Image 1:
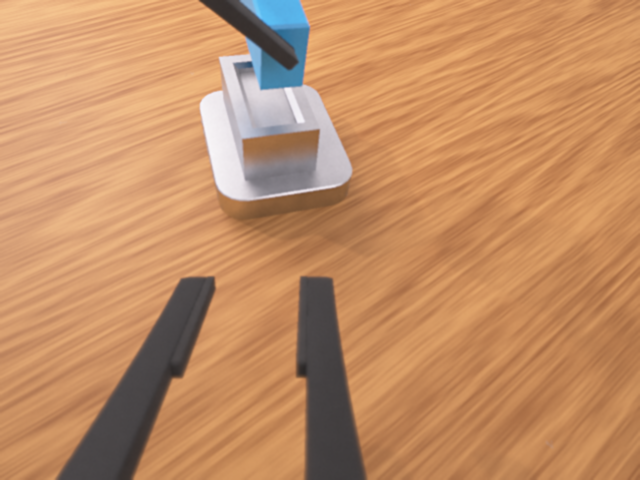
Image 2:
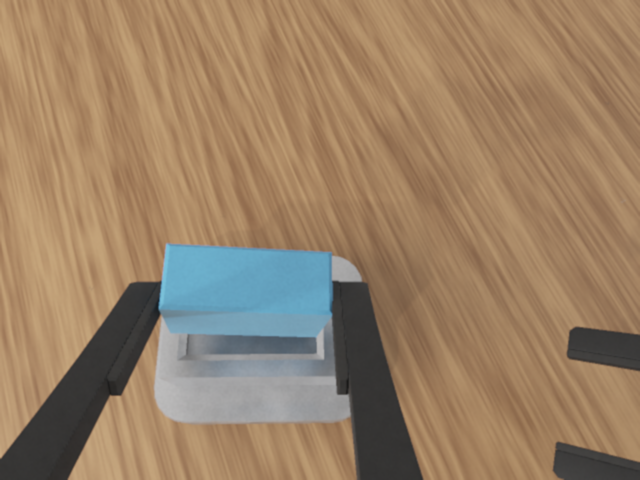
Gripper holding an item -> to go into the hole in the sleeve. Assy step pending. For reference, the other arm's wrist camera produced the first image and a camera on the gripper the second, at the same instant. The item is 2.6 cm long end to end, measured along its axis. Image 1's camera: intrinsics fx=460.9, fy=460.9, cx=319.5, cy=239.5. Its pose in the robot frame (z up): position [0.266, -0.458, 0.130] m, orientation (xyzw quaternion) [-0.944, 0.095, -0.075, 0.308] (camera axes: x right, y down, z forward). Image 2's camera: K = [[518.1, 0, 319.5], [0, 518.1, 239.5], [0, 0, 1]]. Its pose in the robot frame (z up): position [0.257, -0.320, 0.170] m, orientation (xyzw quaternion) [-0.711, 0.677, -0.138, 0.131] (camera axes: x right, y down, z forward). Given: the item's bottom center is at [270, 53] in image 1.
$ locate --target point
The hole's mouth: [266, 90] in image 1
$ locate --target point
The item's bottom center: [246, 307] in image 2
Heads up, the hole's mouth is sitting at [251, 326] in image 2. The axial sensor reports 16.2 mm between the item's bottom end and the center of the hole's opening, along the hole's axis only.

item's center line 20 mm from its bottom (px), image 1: [272, 4]
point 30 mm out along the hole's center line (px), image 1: [265, 17]
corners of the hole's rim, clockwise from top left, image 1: [237, 64], [275, 61], [298, 119], [256, 124]
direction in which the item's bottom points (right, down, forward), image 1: [-0.13, 0.48, 0.87]
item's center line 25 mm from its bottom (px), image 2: [249, 279]
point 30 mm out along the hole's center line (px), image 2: [239, 299]
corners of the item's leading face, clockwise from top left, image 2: [179, 281], [312, 286], [312, 334], [174, 330]
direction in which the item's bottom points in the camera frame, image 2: [-0.16, 0.38, 0.91]
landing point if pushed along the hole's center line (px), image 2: [252, 321]
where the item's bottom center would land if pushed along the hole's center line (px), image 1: [270, 90]
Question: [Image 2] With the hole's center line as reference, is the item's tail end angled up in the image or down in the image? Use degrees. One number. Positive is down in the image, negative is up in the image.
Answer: -1
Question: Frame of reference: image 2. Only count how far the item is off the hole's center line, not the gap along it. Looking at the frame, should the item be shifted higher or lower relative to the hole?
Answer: Lower
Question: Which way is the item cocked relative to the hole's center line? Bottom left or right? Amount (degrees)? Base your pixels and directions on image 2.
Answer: left, 8°
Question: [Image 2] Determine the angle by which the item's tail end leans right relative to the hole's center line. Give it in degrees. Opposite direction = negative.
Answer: 8
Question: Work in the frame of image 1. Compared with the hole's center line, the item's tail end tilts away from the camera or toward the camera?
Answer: toward
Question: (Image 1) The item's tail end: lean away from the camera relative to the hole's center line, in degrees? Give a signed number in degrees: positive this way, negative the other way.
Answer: -8
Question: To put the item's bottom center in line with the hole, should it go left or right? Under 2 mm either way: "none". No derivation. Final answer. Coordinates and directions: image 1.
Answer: none
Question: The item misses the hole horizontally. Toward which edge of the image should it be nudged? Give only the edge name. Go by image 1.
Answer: left
